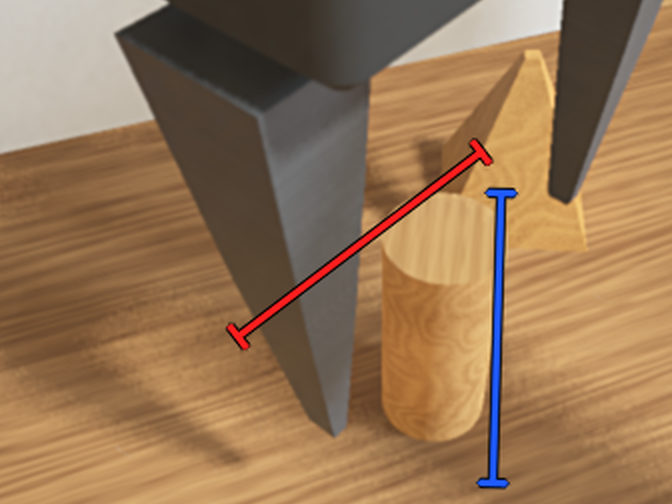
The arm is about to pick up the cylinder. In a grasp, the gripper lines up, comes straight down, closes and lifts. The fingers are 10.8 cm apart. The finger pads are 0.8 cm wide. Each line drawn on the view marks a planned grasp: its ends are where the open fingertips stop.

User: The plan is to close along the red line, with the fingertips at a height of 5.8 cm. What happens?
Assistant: The fingers miss it, and close on air.
